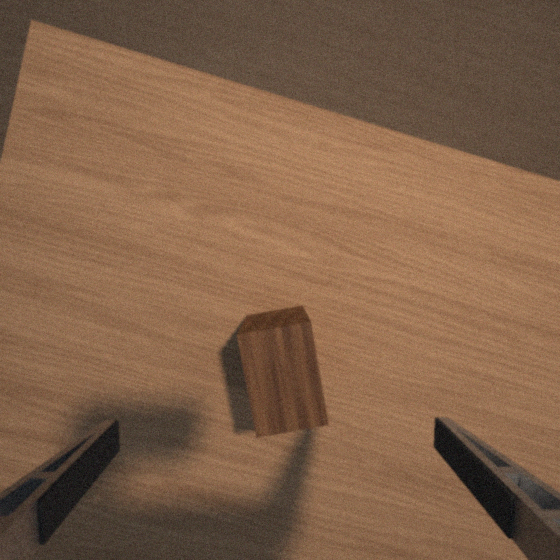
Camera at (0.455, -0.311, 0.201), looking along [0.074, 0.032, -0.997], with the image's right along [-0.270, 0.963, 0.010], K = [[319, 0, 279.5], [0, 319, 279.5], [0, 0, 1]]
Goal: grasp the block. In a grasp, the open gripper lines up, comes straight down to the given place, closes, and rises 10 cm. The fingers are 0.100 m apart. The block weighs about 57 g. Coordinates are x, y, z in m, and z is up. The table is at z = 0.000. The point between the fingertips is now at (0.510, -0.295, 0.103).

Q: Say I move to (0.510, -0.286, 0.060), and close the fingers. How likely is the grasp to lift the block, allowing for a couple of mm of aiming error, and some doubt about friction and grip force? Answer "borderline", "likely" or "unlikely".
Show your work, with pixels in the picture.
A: Open fingertips: (185, 387) and (405, 385)
Their height above the table: 0.060 m
Way in: clear.
Between the pads: nothing. They close 0.010 m short of it.
Answer: unlikely
